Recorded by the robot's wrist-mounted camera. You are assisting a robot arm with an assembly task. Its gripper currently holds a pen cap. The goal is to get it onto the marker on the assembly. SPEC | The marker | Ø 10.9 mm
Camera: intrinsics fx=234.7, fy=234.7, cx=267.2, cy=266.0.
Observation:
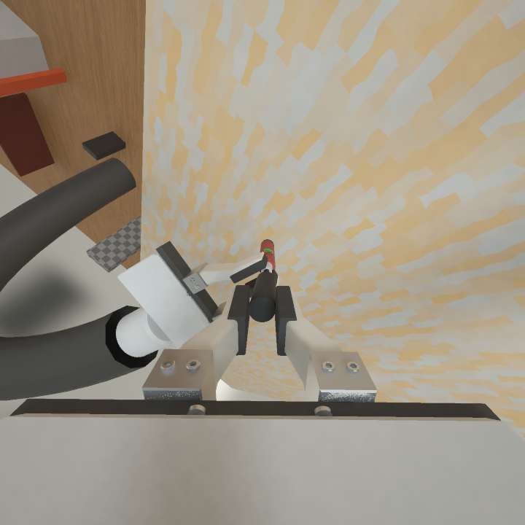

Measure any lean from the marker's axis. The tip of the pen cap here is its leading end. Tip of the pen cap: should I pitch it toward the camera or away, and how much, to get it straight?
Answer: Toward, 5°

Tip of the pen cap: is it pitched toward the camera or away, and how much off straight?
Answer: Away, 5°

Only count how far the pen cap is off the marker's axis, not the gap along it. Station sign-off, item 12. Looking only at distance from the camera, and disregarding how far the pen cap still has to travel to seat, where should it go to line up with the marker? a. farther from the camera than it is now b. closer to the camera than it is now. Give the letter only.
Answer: a

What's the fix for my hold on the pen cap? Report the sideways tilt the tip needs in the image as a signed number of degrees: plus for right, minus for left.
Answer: -2°
